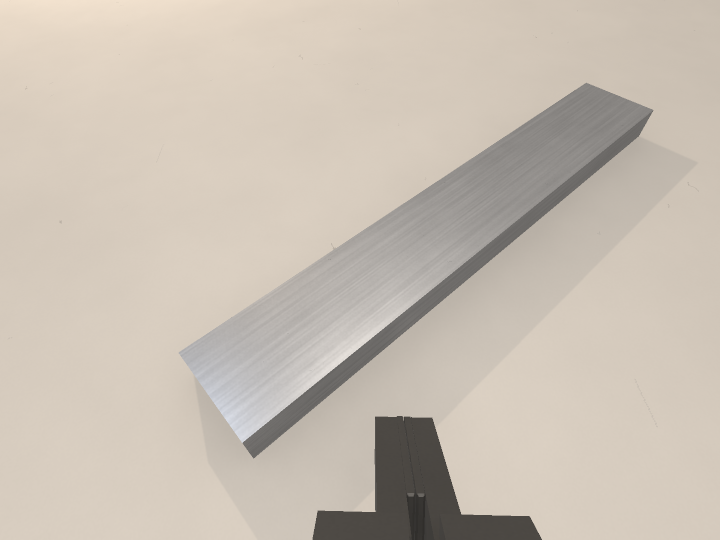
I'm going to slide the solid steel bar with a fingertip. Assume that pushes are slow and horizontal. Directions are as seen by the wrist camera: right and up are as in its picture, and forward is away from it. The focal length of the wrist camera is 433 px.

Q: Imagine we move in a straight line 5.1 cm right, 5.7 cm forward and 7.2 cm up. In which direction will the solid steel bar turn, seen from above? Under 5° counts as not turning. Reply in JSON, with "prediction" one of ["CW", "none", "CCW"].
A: {"prediction": "none"}
